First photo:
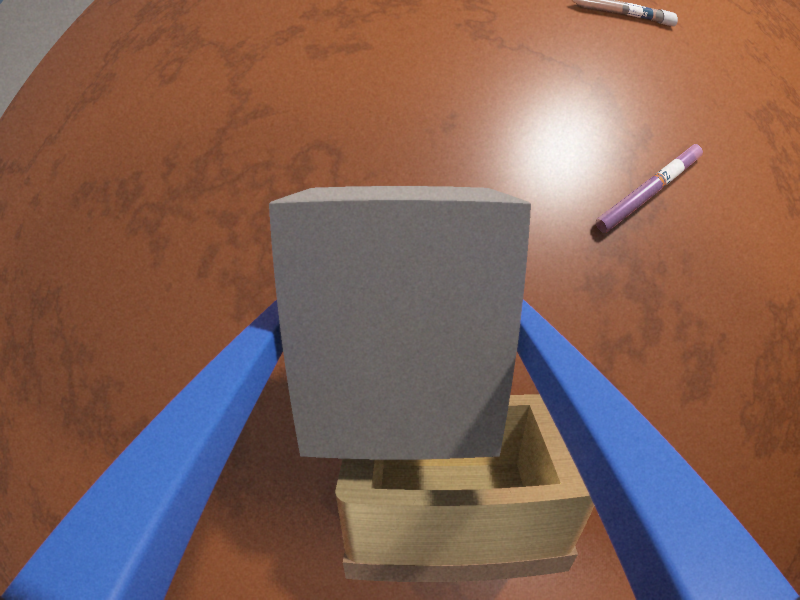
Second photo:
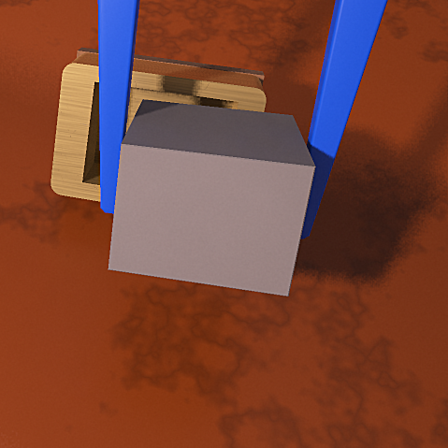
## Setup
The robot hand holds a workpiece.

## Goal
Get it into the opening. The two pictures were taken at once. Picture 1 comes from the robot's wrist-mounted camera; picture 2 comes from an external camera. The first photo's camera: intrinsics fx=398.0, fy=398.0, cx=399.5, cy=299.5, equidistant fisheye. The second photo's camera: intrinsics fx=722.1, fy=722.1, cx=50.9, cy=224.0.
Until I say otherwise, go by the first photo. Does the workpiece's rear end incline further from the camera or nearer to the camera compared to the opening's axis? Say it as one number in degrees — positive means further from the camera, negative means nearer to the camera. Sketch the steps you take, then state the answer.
If it were straight, the workpiece would be seen about 53° from end-on
It's seen about 53° from end-on
Its rear end leans 53 - 53 = 0°
=> 0
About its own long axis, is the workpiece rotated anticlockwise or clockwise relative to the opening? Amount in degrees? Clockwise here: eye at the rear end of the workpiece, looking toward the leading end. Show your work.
Across its leading end, its midline runs from (313, 414) to (486, 414)
Matched to the opening, that would run from (314, 412) to (486, 416)
So it's rolled about 2° anticlockwise
=> 2° anticlockwise
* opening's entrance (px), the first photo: (462, 443)
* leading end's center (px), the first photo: (399, 416)
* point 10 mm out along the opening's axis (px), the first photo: (465, 418)
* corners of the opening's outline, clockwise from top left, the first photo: (381, 405), (529, 404), (560, 483), (371, 488)
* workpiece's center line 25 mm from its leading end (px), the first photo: (399, 341)
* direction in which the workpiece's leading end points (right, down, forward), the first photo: [0.00, 0.94, 0.34]
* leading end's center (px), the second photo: (208, 159)
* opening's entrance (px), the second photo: (157, 143)
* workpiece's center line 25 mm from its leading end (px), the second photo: (207, 179)
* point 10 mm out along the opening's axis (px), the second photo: (155, 150)
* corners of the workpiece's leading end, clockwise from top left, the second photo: (142, 99), (292, 115), (272, 219), (131, 200)
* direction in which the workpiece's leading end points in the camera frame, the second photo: [0.21, -0.35, 0.91]
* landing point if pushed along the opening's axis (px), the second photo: (208, 152)
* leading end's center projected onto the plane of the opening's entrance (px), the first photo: (399, 442)
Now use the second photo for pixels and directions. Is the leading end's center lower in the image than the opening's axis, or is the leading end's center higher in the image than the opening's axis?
lower
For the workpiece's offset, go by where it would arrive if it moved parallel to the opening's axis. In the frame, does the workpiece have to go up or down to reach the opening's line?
It has to go up in the frame.
